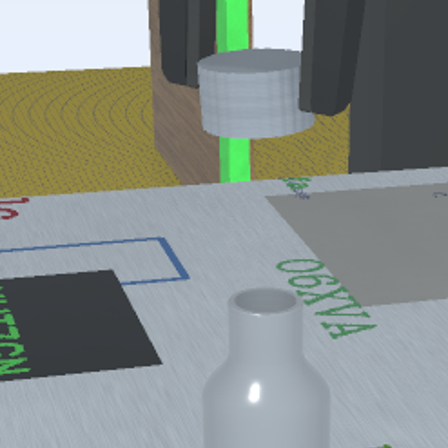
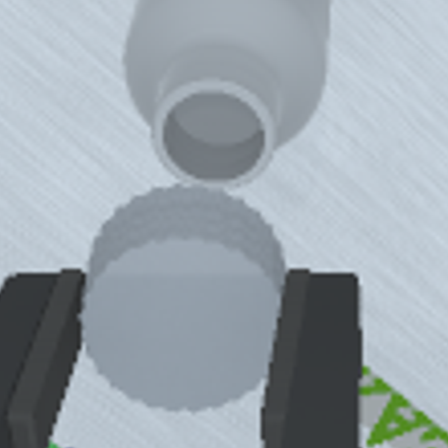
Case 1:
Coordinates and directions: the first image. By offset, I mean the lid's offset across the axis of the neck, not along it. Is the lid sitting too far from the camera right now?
No

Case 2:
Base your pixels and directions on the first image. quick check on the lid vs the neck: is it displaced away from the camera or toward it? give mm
toward the camera, 2 mm

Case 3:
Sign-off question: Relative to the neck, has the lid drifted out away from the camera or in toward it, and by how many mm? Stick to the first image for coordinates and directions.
In toward the camera, 2 mm

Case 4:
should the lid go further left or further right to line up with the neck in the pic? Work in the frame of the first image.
further right

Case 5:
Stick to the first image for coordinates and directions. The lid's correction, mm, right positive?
1 mm

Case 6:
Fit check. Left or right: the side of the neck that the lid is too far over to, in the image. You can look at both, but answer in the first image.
Left

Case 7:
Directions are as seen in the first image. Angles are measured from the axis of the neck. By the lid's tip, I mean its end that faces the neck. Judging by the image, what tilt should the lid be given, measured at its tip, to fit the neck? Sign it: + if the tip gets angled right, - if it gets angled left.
-3°
